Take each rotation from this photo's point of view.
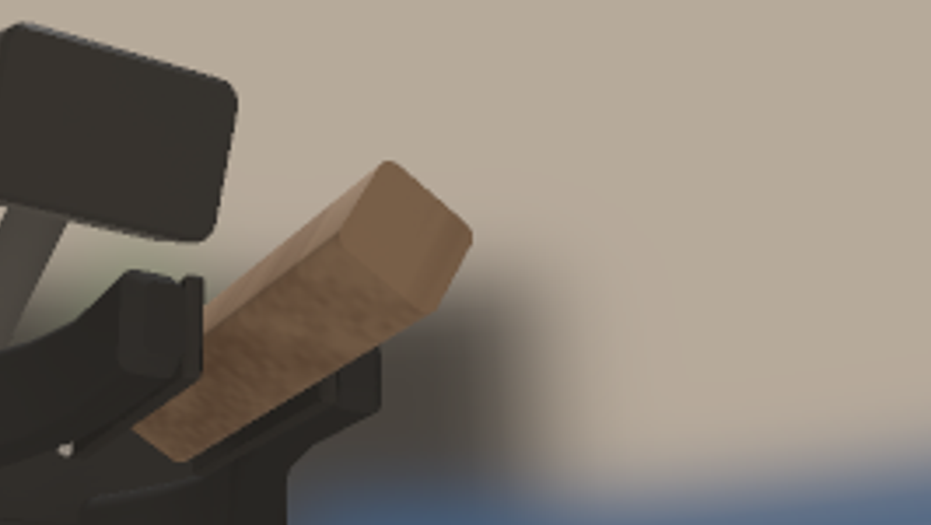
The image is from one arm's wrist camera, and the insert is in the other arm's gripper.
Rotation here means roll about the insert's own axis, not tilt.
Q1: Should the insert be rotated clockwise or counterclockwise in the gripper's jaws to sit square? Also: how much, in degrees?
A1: Counterclockwise, 30°
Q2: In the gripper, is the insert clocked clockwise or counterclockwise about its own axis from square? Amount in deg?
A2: Clockwise, 30°
